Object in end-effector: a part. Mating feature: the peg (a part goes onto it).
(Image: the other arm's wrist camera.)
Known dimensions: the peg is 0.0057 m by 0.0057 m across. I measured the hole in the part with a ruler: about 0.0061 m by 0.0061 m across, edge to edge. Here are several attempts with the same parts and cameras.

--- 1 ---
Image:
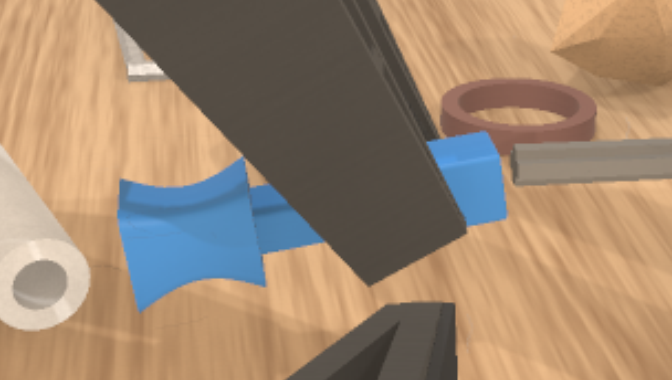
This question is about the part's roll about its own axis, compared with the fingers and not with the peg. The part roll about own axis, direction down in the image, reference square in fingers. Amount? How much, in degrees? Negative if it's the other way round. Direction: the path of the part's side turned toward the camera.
1
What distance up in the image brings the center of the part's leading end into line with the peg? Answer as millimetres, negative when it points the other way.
1
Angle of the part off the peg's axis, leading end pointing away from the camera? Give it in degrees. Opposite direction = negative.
-4
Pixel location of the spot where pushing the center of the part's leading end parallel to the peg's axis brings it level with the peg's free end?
x=511, y=173

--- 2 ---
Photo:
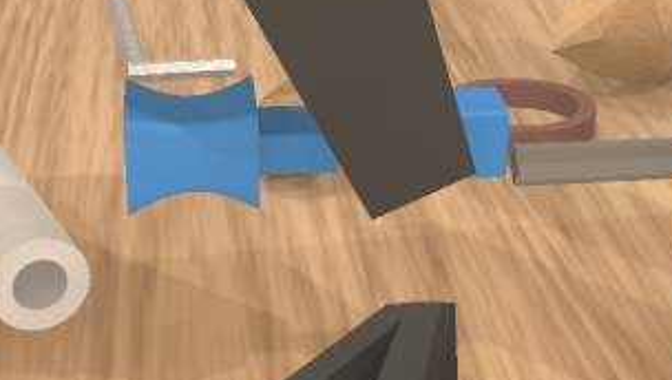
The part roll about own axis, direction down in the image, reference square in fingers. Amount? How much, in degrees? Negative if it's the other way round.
8
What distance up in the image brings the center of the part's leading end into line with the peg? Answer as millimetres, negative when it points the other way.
-5
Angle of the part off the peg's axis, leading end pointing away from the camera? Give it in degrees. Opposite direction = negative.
0
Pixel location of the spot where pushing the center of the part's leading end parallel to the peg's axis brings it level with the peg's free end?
x=510, y=130

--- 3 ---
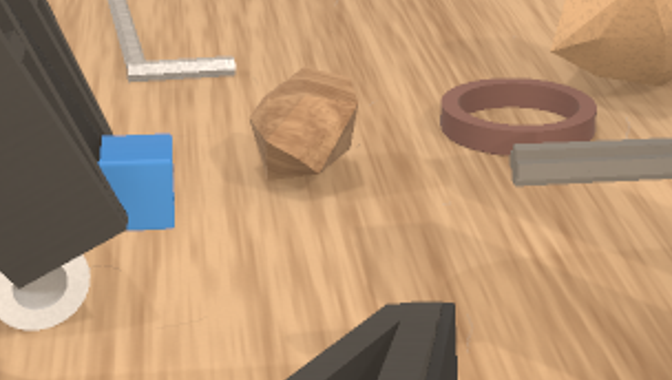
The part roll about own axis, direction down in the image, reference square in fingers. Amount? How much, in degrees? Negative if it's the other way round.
0
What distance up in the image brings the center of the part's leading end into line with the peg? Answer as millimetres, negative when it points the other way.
0
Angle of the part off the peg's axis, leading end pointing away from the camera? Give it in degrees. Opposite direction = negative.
0
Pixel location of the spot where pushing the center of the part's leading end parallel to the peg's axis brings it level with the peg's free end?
x=513, y=165

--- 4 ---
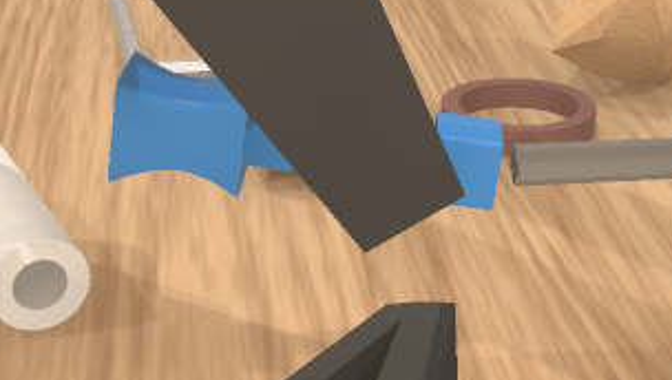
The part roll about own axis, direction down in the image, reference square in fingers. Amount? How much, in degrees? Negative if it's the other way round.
1
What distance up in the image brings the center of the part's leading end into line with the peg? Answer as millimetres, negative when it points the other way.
0
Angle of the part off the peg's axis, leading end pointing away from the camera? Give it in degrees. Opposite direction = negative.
-6
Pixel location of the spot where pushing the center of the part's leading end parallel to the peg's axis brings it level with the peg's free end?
x=516, y=163

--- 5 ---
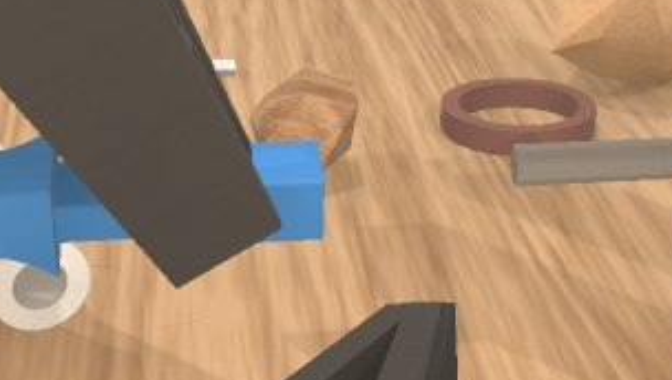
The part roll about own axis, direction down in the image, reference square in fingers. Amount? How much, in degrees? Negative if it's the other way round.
22
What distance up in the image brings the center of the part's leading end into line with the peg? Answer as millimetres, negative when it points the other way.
2
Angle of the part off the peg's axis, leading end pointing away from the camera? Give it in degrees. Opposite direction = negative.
0
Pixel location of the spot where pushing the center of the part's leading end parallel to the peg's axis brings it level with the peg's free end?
x=516, y=180

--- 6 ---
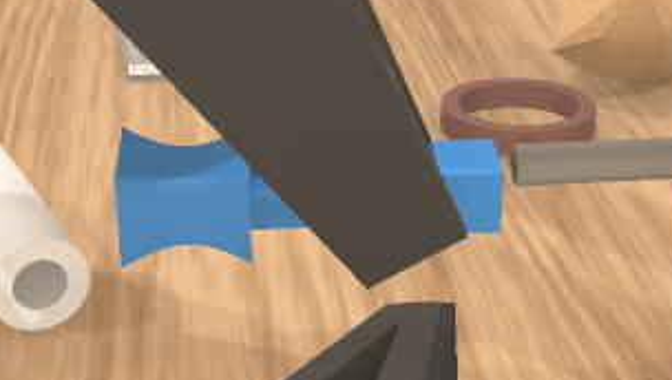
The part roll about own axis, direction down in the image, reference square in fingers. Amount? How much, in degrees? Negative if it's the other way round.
0
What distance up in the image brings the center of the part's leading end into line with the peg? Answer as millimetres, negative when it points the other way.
3
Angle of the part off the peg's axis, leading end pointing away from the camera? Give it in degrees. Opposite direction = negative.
-3
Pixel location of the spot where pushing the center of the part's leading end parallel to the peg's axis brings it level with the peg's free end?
x=513, y=184

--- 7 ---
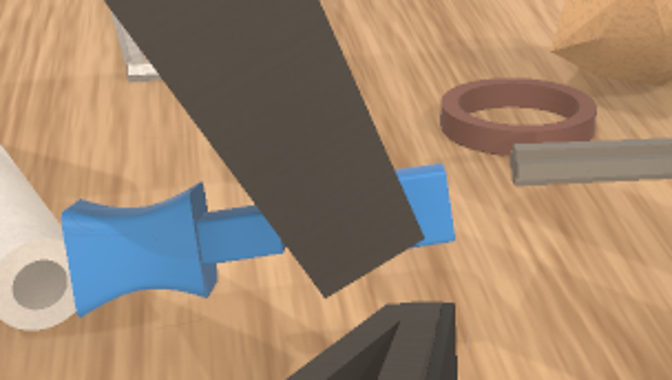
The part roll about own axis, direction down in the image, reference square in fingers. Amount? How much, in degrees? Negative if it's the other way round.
0
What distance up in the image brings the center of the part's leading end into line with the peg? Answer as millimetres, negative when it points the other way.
5
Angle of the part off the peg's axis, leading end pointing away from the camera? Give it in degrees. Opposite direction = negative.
-8
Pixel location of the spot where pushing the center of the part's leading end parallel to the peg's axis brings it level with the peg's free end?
x=512, y=198

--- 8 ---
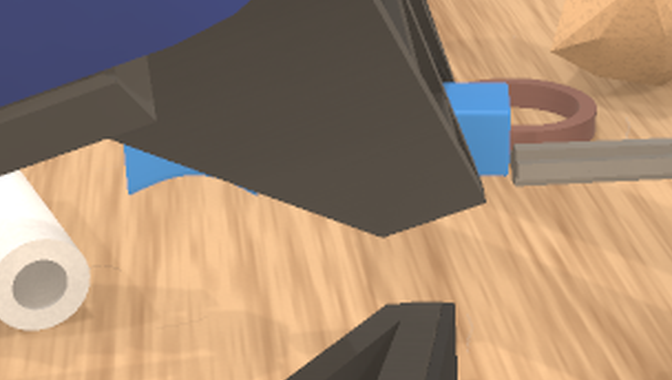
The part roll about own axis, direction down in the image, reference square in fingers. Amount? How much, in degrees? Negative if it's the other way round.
-33
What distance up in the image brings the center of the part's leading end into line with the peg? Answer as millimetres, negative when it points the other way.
-5
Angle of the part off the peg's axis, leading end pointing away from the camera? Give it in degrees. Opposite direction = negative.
-9
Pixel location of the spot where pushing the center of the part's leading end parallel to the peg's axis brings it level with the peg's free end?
x=515, y=129
